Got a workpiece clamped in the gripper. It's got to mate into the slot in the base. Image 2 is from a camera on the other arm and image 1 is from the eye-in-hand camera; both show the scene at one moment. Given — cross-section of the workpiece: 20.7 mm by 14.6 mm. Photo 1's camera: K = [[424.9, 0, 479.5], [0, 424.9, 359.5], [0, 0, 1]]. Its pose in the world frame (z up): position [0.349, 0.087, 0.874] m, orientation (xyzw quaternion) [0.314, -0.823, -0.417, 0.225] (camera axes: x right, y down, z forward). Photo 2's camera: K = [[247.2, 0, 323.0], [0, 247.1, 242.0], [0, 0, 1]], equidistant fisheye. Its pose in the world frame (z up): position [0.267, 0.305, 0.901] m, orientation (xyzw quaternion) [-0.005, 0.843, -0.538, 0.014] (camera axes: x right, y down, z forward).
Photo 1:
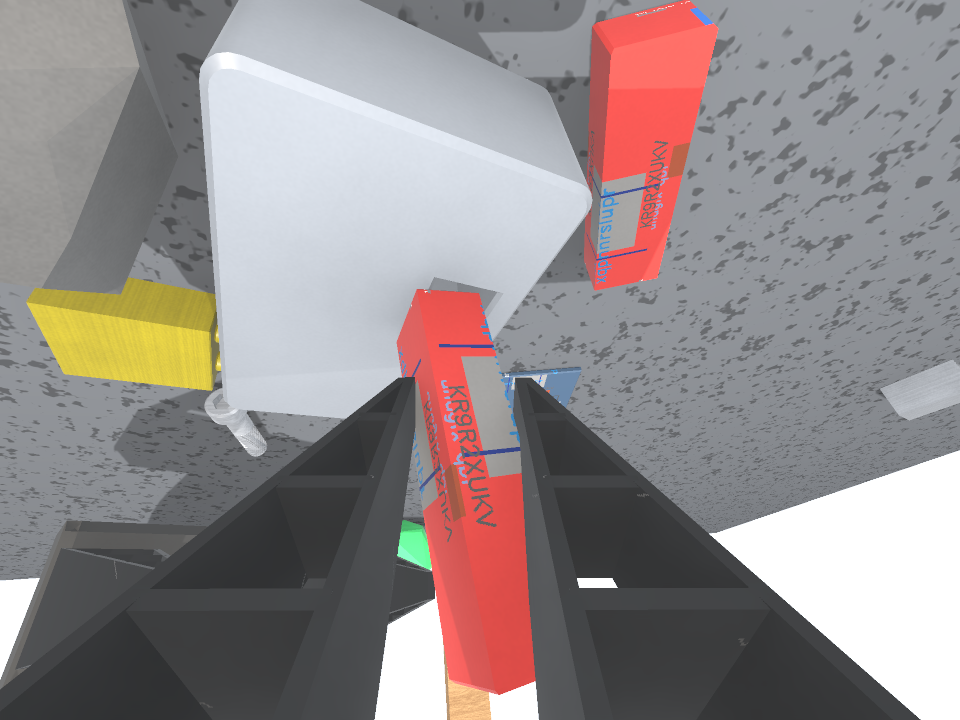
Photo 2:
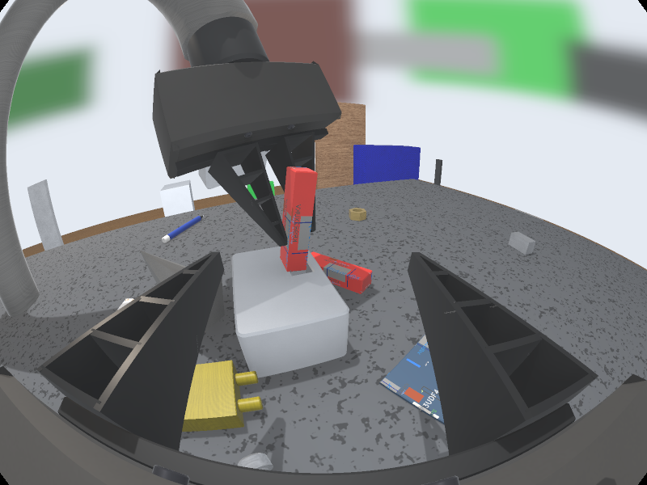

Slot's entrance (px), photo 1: (451, 317)
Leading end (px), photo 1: (435, 316)
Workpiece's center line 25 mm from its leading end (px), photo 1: (455, 412)
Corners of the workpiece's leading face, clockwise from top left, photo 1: (418, 288), (474, 292), (448, 338), (399, 337)
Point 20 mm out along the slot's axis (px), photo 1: (458, 386)
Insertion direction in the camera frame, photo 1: [-0.11, -0.83, 0.55]
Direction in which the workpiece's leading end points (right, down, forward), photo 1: [-0.22, -0.86, 0.46]
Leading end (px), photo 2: (292, 264)
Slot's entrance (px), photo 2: (299, 266)
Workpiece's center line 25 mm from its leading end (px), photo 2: (295, 234)
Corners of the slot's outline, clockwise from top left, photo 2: (286, 261), (305, 258), (313, 271), (292, 275)
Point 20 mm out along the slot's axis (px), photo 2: (297, 242)
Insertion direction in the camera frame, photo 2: [0.02, 0.91, 0.42]
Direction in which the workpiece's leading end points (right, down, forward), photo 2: [-0.13, 0.90, 0.41]
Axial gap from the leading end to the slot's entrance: 1.8 mm
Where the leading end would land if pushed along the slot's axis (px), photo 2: (292, 266)
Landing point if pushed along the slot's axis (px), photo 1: (434, 310)
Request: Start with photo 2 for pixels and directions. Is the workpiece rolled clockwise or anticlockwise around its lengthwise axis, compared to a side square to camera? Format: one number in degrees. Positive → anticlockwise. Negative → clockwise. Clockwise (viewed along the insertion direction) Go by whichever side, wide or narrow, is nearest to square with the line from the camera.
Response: 19.0
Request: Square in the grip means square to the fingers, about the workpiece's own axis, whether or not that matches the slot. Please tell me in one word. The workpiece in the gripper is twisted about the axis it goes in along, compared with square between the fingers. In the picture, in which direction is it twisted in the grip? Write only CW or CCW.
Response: CW
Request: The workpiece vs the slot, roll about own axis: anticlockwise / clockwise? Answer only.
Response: Anticlockwise
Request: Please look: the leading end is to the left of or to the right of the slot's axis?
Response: Left
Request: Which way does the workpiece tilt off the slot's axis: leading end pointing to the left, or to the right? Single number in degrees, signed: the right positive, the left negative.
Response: -8.5
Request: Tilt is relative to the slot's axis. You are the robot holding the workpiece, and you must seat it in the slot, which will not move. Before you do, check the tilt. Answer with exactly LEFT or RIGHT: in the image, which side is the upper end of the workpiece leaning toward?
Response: RIGHT
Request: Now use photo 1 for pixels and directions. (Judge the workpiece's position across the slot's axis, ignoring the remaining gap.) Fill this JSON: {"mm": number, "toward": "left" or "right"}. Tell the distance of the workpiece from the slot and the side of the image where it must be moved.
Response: {"mm": 4.0, "toward": "right"}
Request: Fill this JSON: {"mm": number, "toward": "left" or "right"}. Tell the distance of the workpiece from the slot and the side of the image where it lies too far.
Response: {"mm": 4.0, "toward": "left"}
